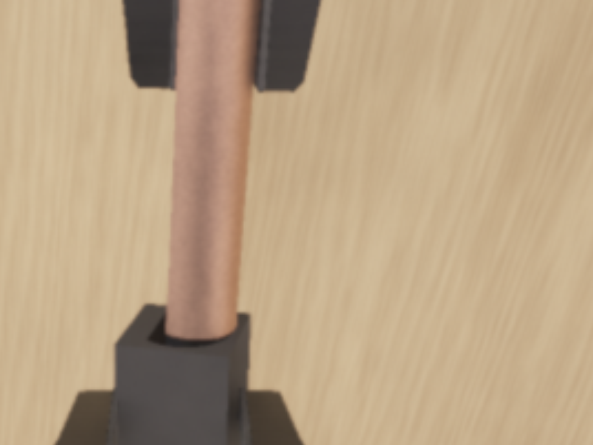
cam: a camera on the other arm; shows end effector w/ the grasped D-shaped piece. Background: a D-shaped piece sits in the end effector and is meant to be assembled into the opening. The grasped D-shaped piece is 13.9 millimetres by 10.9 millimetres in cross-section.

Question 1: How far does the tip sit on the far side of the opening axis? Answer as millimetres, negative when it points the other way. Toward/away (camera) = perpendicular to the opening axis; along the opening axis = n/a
-0.5

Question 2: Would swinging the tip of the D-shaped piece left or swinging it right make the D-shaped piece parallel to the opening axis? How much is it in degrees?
2 degrees right

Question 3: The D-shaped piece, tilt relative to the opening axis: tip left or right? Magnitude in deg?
2 degrees left

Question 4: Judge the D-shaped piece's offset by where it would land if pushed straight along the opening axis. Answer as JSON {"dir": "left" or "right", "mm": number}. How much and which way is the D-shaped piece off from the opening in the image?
{"dir": "right", "mm": 1.6}

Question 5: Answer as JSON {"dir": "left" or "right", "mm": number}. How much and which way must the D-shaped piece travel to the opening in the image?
{"dir": "left", "mm": 1.6}

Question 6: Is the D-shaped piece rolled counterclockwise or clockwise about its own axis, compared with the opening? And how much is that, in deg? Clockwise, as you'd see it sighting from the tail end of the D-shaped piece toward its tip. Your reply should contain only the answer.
7 degrees counterclockwise

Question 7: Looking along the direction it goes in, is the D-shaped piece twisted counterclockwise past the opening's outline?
Yes.

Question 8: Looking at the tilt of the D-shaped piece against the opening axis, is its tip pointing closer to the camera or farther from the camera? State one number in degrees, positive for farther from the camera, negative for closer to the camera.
1

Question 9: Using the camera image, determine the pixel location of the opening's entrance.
(184, 328)

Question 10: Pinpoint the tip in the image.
(194, 324)

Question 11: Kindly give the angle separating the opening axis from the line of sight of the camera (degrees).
67

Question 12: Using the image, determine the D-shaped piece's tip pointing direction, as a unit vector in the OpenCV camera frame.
[-0.04, 0.88, 0.48]

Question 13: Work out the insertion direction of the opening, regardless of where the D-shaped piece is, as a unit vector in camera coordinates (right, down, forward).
[0.00, 0.89, 0.46]

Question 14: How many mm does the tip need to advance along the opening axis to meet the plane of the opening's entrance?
0.9 mm

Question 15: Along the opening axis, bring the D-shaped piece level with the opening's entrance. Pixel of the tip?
(194, 329)
